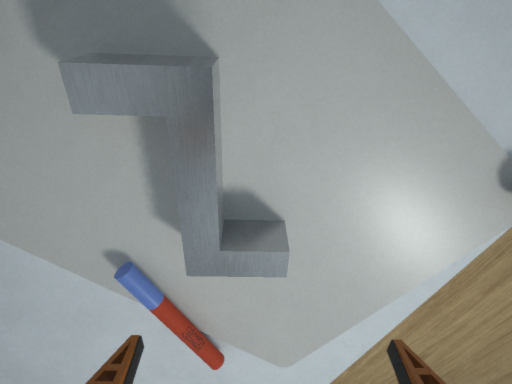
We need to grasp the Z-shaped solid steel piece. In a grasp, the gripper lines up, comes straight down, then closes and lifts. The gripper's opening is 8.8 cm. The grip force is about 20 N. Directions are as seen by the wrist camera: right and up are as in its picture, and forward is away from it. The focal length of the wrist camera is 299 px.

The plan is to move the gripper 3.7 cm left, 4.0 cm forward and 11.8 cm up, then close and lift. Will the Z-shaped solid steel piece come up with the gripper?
No.

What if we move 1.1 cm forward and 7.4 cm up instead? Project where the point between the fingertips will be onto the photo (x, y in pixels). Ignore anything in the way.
(266, 141)

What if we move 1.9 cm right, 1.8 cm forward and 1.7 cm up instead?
(311, 280)

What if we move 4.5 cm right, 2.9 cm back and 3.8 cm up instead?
(443, 251)

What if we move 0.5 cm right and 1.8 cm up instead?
(282, 293)

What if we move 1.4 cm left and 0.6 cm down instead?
(227, 360)

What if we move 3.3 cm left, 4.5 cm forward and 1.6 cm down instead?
(198, 329)
